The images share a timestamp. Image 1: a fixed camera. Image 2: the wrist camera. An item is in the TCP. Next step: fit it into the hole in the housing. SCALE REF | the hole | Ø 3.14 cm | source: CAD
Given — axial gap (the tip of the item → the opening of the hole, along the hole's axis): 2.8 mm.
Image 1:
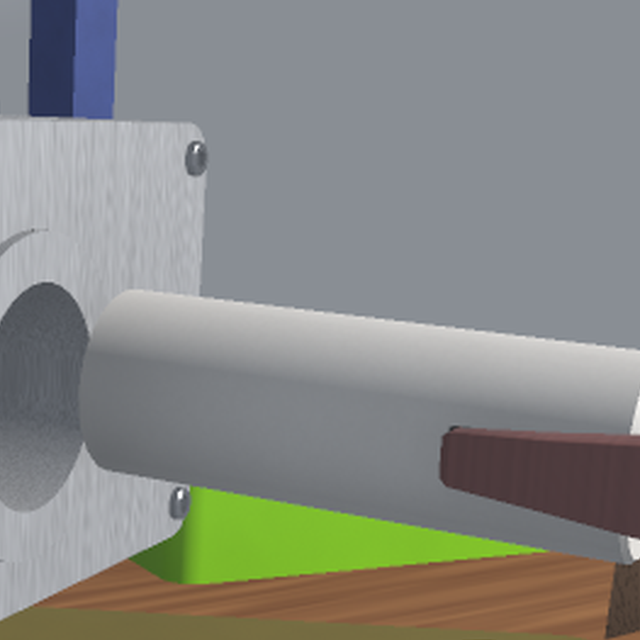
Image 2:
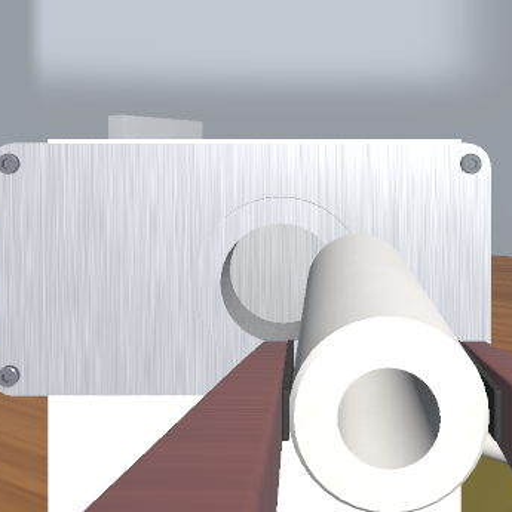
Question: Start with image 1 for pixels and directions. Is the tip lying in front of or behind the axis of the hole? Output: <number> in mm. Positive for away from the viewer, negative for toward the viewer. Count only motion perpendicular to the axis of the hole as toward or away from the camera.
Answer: 20
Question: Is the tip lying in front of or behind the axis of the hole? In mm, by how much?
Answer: 20 mm behind
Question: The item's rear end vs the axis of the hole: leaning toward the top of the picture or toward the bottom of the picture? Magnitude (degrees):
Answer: 1 degree down
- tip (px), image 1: (124, 380)
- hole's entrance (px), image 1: (38, 398)
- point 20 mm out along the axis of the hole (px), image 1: (172, 415)
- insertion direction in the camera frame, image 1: [-0.88, -0.13, 0.45]
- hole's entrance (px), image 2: (280, 283)
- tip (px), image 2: (358, 285)
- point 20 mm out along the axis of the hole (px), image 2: (275, 301)
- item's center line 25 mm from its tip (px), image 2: (365, 312)
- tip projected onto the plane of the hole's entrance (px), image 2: (358, 283)
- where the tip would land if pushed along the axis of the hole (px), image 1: (107, 378)
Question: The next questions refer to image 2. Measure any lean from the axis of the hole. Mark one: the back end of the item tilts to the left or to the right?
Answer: left
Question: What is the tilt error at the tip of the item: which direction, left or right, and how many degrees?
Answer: Right, 2°
